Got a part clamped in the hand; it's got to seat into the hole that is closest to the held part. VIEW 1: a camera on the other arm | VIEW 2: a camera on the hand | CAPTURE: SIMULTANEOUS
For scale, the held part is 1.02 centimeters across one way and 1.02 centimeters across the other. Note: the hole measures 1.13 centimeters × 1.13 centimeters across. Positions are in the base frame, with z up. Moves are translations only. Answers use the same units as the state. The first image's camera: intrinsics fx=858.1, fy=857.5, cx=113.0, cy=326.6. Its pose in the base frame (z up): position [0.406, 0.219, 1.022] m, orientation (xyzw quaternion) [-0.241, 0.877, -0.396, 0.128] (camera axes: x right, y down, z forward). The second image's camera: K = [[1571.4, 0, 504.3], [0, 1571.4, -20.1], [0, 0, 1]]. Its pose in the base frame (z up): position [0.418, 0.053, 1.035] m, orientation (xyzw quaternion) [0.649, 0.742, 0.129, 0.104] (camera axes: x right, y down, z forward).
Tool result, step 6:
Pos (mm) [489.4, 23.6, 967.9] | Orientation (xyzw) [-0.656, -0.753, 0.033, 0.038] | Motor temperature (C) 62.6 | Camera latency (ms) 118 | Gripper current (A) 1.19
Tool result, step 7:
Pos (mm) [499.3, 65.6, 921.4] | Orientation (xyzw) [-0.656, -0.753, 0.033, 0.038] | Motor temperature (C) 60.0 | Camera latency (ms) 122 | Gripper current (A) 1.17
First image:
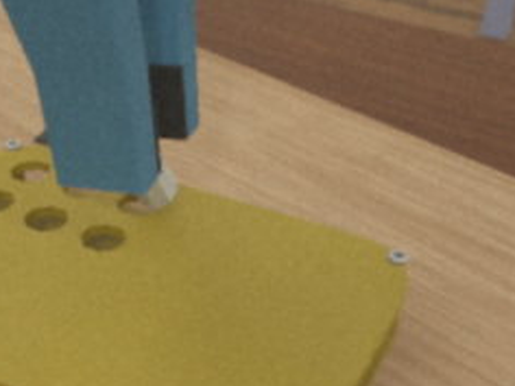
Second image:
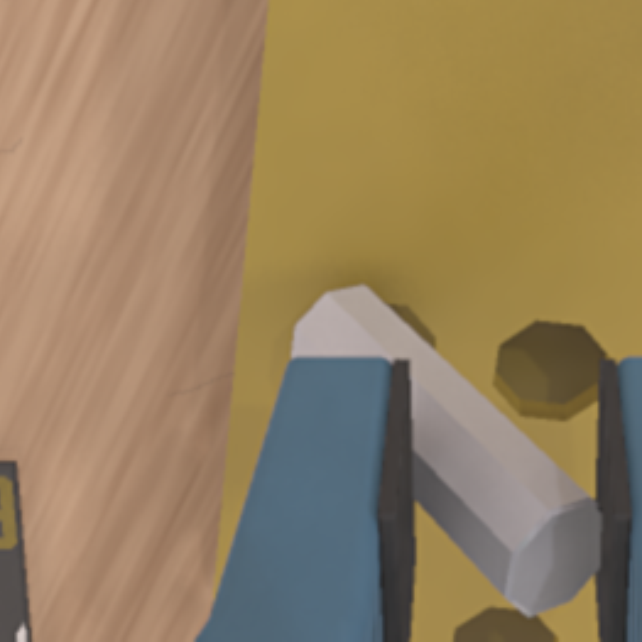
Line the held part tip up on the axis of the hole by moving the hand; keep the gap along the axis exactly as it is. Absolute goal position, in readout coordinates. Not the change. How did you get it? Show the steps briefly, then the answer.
Now at [499.3, 65.6, 921.4]
Move by [3.4, 4.1, 0.0]
x: 499.3 + 3.4 = 502.7
y: 65.6 + 4.1 = 69.7
z: 921.4 + 0.0 = 921.4
Answer: [502.7, 69.7, 921.4]
